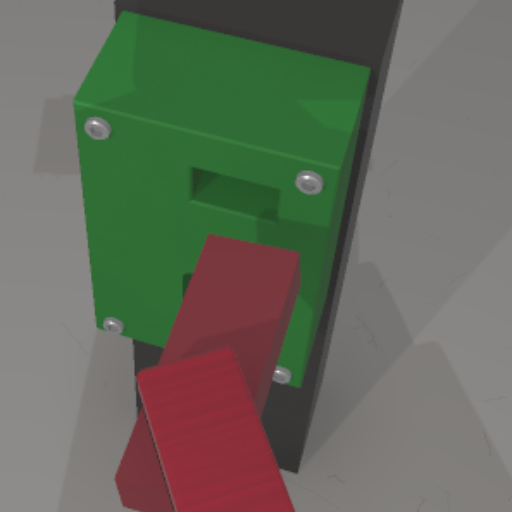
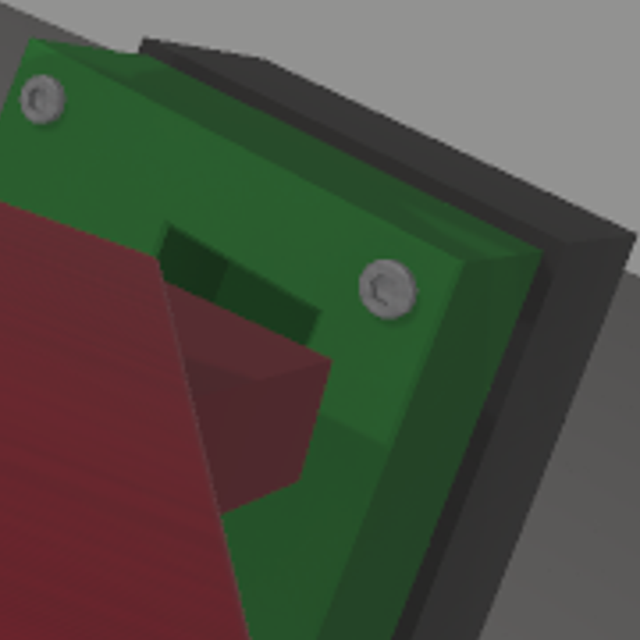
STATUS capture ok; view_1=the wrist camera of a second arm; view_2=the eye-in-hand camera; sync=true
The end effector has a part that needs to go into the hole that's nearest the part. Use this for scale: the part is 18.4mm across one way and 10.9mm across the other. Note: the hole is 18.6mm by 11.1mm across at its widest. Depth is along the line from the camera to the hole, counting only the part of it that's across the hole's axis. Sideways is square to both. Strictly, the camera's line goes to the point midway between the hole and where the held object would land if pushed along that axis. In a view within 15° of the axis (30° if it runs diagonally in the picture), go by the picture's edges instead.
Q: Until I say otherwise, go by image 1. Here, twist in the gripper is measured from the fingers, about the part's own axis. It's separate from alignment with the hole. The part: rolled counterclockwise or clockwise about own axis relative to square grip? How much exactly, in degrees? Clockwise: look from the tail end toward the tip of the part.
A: counterclockwise, 4°

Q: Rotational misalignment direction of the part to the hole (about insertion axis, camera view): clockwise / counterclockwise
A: counterclockwise
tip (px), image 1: x=254, y=259
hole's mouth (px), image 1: x=234, y=196
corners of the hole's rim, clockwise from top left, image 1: x=191, y=168, x=279, y=191, x=275, y=224, x=191, y=201
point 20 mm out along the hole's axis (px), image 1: x=204, y=272
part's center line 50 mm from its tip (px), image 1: x=174, y=495
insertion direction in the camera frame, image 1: [0.31, -0.70, 0.64]
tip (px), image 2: x=226, y=375
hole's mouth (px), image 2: x=219, y=318
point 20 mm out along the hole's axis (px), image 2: x=120, y=335
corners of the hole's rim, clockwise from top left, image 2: x=166, y=226, x=316, y=313, x=275, y=417, x=128, y=323
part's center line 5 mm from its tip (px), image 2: x=201, y=382
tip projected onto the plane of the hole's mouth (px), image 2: x=288, y=360
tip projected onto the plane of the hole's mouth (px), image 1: x=273, y=206

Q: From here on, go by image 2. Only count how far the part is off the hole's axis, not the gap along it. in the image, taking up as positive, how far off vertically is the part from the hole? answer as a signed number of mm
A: -5 mm

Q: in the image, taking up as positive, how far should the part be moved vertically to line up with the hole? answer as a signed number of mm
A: +5 mm
